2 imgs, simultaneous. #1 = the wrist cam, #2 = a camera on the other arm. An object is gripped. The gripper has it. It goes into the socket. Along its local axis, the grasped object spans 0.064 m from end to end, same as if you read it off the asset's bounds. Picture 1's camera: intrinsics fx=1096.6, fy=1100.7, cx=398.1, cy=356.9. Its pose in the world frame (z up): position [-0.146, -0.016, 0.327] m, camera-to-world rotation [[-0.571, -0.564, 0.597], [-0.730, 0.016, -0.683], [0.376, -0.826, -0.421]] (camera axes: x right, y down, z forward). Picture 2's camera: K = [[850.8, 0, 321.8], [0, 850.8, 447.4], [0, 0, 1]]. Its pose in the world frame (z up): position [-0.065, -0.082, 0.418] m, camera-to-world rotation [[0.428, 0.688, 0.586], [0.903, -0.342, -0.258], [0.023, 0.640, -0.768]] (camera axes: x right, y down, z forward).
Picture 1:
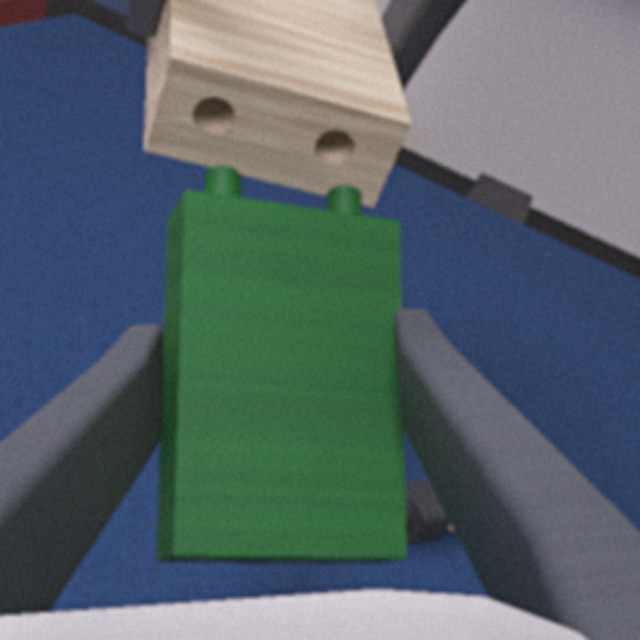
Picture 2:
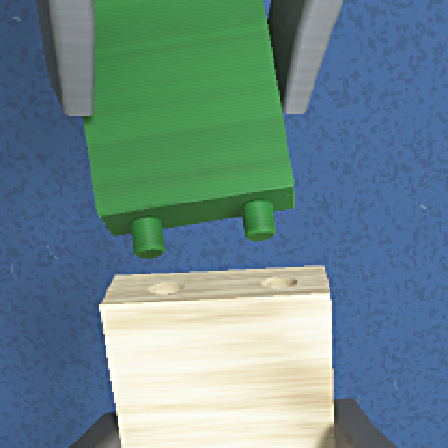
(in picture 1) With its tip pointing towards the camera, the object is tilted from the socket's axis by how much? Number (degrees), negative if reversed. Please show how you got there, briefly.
If it were straight, the object would be seen about 34° from end-on
It's seen about 67° from end-on
Its back end leans 67 - 34 = 33° further from the camera, so its tip points nearer to the camera
=> 33

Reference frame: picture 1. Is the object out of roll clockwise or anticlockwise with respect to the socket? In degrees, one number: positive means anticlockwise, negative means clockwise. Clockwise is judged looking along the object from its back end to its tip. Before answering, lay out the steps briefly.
Across its tip, its midline runs from (205, 168) to (359, 192)
Matched to the socket, that would run from (206, 168) to (359, 192)
So it's rolled about 1° anticlockwise
=> 1

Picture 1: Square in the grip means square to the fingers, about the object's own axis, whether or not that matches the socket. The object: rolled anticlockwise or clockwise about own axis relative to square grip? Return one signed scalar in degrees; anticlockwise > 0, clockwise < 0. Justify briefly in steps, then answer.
Across its tip, its midline runs from (205, 168) to (359, 192)
Square in the fingers, that would run from (204, 181) to (365, 180)
So it's rolled about 22° clockwise
=> -22

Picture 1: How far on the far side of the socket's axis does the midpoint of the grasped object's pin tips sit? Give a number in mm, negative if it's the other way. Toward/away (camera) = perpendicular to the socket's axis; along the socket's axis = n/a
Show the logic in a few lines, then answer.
Picture 1: tip at (285, 181), socket at (275, 131)
Picture 2: tip at (205, 245), socket at (222, 285)
Let g be the gap along the axis, d the offset away from picture 1's camera, and s the offset to the right in picture 1
s ≈ 0.6 mm
In picture 1 it looks 8.4 mm out along the axis: 0.52 g + 0.85 d = 8.4
In picture 2 it looks 7.8 mm out along the axis: 0.96 g + 0.28 d - 0.1 s = 7.8
Solving: g = 6.5 mm, d = 5.9 mm
=> 5.9
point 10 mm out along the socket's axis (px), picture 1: (279, 163)
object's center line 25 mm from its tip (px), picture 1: (284, 320)
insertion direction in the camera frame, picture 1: [-0.15, -0.68, 0.72]
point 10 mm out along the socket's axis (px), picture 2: (218, 233)
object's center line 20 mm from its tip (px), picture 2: (190, 147)
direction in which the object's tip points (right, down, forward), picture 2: [0.16, 0.98, -0.08]
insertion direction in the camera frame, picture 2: [0.03, 0.88, 0.47]
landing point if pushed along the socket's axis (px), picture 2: (208, 278)
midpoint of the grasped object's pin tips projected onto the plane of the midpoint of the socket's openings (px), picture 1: (282, 160)

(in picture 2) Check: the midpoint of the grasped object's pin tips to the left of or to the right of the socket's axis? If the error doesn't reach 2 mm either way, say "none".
left

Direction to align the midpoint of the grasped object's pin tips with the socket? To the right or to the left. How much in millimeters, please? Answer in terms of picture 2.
2.5 mm right
